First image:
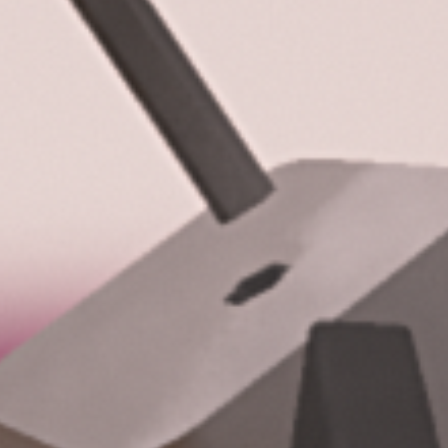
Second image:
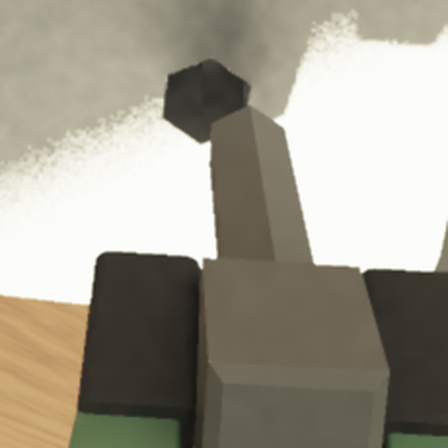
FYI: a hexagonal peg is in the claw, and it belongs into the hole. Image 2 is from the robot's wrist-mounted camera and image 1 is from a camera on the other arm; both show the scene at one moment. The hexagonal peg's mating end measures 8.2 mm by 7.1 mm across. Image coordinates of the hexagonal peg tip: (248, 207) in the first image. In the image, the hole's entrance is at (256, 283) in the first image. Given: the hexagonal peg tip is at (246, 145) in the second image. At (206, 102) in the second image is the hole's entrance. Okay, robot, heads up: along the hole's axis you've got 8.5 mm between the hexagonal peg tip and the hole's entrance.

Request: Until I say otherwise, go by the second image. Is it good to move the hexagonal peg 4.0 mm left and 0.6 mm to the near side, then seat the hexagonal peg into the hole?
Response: Not yet. Swing the hexagonal peg's tail end 10 deg to the far side, pivoting on its leading end. Twist it 3 deg clockwise, as seen from its tail end. Then make that move, and slide it straight in.
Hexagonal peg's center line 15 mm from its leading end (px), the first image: (179, 104)
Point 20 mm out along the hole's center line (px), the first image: (175, 147)
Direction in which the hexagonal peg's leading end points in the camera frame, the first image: [0.56, 0.82, 0.10]
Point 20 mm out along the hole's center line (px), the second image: (203, 195)
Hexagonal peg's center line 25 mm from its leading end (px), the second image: (258, 226)
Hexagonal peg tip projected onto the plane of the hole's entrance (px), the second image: (246, 108)
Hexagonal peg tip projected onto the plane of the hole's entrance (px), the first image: (282, 264)

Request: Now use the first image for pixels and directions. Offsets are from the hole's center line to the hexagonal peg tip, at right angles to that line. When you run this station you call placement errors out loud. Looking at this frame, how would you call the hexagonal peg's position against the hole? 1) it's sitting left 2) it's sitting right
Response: 2

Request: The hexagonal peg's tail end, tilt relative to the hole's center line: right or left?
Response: Left

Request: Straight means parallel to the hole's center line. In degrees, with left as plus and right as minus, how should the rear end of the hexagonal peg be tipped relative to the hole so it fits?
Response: -3°
